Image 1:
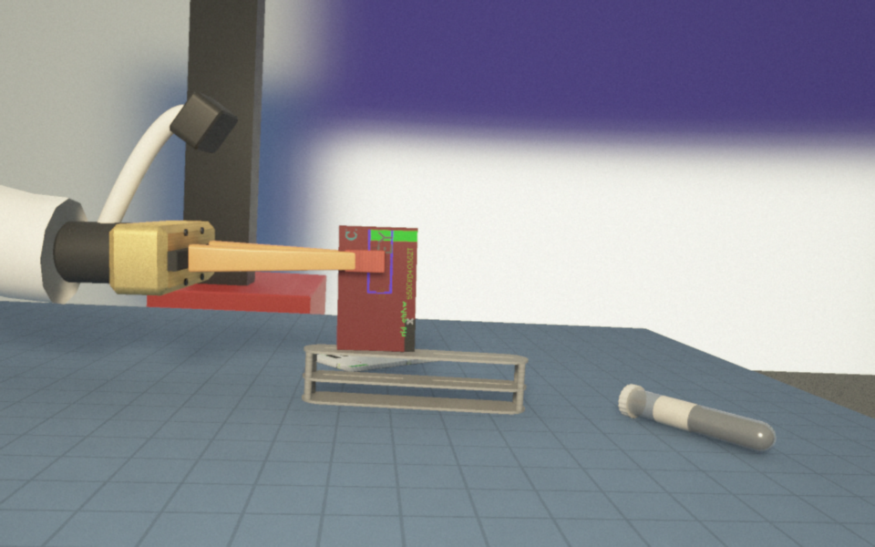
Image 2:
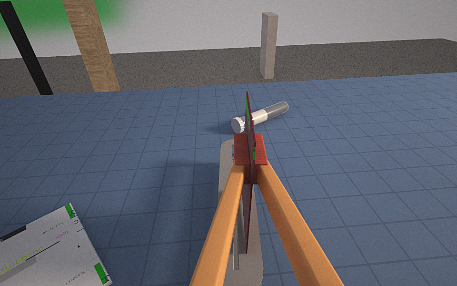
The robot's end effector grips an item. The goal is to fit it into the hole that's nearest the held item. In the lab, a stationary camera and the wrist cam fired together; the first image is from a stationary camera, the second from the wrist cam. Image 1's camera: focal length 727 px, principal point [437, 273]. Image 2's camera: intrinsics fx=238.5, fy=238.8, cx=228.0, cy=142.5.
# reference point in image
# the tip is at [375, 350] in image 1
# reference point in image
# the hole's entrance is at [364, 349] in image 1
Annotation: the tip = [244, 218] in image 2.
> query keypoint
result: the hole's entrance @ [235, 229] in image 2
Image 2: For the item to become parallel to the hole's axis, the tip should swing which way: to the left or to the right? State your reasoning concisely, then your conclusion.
Tip at [244, 218]
50 mm back along its center line: [247, 165]
If it were straight, that would be at [244, 164]
The difference has a component of 2.3 px to the right
At about 1.66 px/mm, that's 2.3 / 1.66 = 1.4 mm
Its rear end leans asin(1.4 / 50) = 2° that way, so its tip points to the left
=> Right

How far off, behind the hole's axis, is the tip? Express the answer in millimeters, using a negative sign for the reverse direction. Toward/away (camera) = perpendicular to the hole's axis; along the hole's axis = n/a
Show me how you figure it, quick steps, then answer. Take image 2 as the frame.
Image 2: tip at [244, 218], hole at [235, 229]
Image 1: tip at [375, 350], hole at [364, 349]
Let g be the gap along the axis, d the offset away from image 2's camera, and s the offset to the right in image 2
s ≈ 6.2 mm
In image 2 it looks 7.5 mm out along the axis: 0.59 g + 0.81 d - 0.02 s = 7.5
In image 1 it looks -0.5 mm out along the axis: 0.98 g - 0.02 d - 0.18 s = -0.5
Solving: g = 0.8 mm, d = 8.8 mm
=> 8.8

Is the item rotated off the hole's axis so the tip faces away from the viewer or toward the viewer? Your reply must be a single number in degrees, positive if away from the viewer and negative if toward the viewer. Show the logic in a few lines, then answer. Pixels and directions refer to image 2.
If it were straight, the item would be seen about 39° from end-on
It's seen about 37° from end-on
Its rear end leans 39 - 37 = 2° toward the viewer, so its tip points away from the viewer
=> 2
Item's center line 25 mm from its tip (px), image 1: [376, 315]
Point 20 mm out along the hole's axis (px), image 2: [235, 209]
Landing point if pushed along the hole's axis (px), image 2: [244, 218]
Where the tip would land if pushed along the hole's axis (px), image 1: [375, 352]
